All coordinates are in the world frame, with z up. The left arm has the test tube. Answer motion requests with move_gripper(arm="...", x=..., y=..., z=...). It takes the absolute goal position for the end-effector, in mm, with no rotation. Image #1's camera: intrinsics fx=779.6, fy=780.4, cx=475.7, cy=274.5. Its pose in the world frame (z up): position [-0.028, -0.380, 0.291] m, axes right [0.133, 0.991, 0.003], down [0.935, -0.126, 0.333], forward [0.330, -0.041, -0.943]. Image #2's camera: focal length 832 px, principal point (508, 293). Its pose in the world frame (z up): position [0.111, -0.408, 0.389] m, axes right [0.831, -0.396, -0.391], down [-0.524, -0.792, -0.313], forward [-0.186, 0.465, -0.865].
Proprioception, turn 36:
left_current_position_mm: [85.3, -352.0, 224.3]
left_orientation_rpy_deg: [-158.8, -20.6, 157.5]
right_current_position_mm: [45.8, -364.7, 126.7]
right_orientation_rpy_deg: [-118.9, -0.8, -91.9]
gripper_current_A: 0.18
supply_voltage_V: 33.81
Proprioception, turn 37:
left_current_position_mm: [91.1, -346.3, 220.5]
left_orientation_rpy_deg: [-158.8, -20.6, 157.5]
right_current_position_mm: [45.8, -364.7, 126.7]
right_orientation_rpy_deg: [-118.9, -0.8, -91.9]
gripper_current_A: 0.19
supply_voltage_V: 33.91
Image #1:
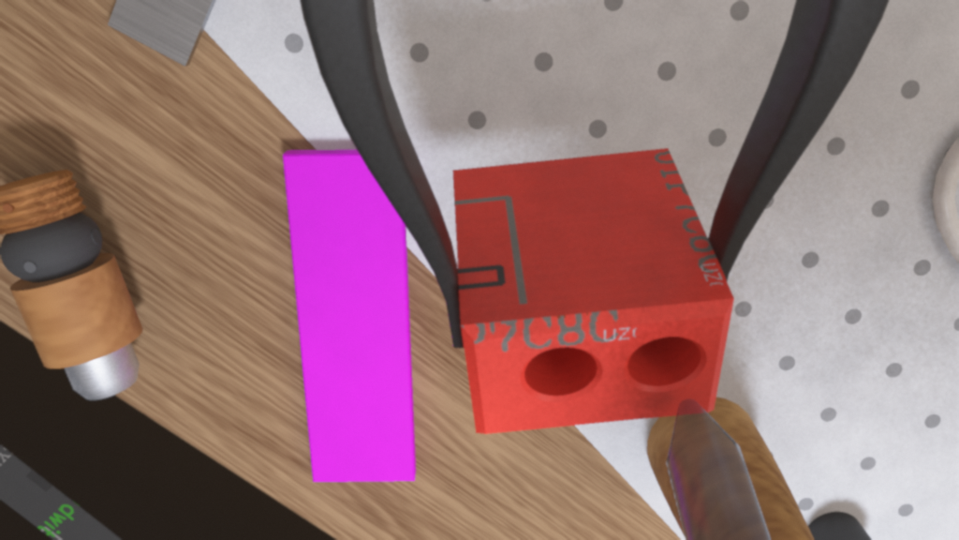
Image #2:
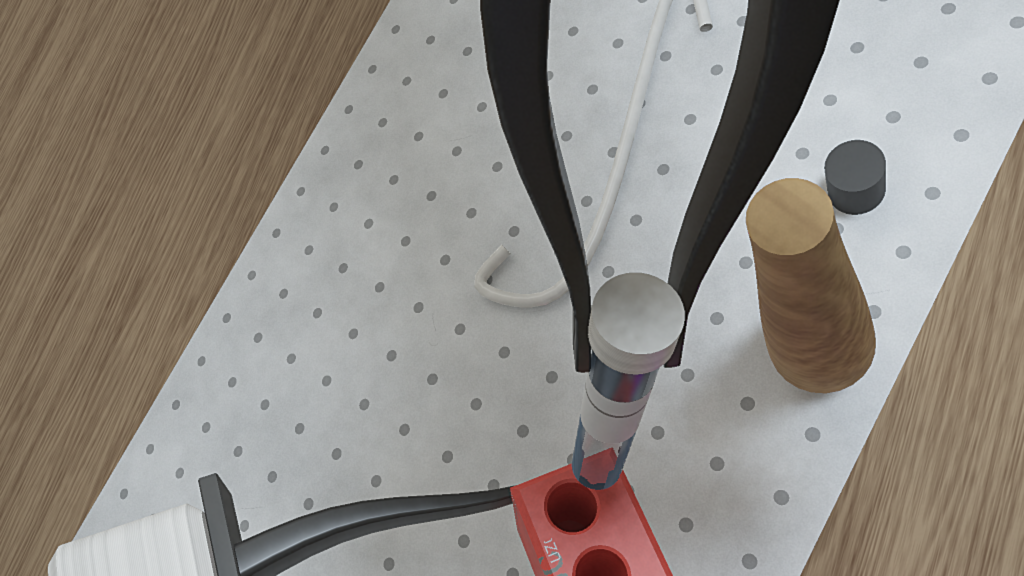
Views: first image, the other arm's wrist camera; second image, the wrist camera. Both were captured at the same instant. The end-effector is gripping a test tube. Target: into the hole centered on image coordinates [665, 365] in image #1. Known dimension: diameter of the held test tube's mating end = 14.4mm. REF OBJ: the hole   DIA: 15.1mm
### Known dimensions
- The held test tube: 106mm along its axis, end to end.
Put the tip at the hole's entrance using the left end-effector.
move_gripper(arm="left", x=81.5, y=-350.5, z=220.5)
